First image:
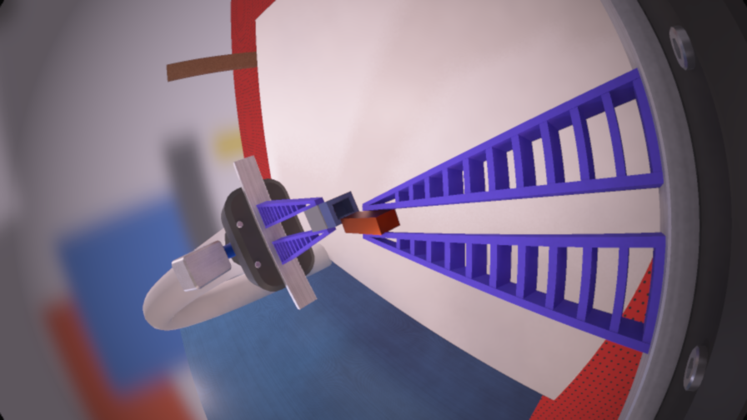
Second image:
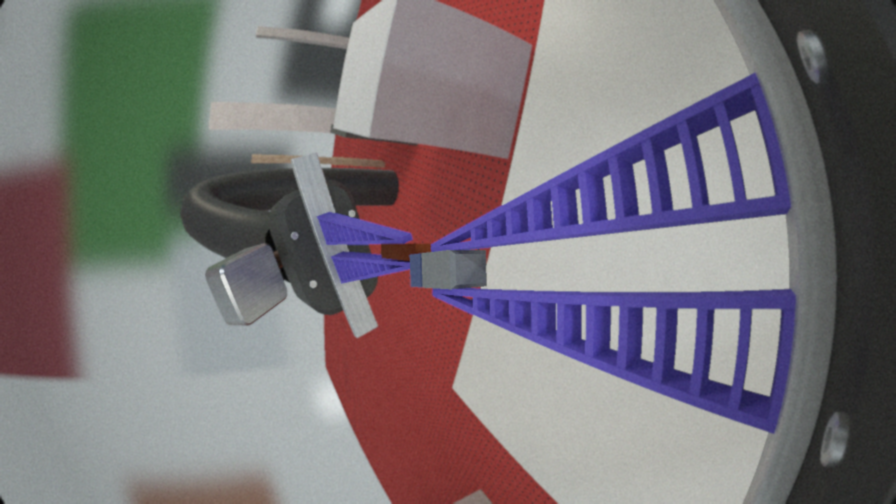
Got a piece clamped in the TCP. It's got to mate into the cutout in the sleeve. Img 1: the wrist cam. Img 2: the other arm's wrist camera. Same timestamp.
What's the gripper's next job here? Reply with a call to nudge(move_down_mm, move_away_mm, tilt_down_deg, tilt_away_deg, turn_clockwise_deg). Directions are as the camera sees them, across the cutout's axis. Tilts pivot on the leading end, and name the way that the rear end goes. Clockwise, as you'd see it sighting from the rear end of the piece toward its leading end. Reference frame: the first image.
nudge(-6.7, -1.0, -6, 5, -2)

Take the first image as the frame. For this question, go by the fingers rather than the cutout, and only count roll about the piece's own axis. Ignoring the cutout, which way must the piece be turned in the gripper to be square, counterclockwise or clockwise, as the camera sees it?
It must be turned clockwise in the gripper.

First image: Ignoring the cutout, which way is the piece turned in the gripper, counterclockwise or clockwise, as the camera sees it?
It's turned counterclockwise in the gripper.

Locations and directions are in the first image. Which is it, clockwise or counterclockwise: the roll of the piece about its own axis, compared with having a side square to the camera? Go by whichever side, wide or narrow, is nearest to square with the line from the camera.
counterclockwise
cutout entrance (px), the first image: (343, 208)
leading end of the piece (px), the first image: (351, 222)
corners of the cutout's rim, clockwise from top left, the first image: (332, 204), (348, 197), (354, 211), (338, 219)
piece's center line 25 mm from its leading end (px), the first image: (385, 221)
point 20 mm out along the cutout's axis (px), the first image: (370, 198)
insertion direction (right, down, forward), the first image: [-0.59, 0.17, 0.79]
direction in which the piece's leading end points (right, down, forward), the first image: [-0.54, 0.05, 0.84]
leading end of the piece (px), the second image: (425, 252)
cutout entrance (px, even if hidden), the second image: (426, 270)
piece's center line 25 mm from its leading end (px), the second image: (392, 250)
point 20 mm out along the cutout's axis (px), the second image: (403, 270)
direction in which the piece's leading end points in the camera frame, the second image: [0.63, 0.02, -0.77]
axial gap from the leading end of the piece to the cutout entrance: 1 mm
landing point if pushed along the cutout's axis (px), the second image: (426, 251)
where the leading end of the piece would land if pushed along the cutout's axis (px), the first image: (350, 222)

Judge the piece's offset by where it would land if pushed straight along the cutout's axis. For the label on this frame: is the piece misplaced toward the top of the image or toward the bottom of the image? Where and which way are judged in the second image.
Top

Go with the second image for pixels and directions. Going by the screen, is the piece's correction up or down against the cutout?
The correction is down on the screen.
